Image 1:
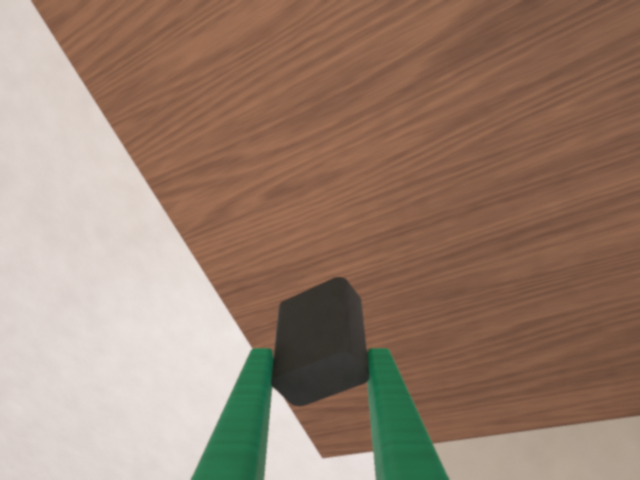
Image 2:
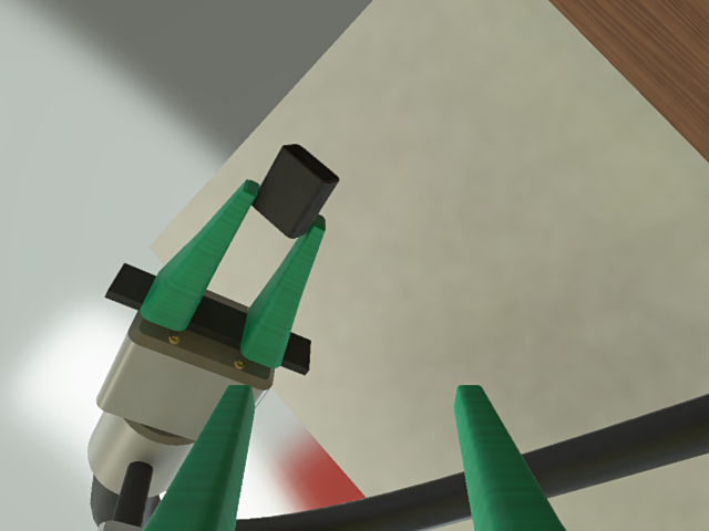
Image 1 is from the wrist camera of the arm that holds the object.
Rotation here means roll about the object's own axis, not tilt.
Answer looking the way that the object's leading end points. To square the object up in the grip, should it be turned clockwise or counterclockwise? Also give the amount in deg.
31° clockwise
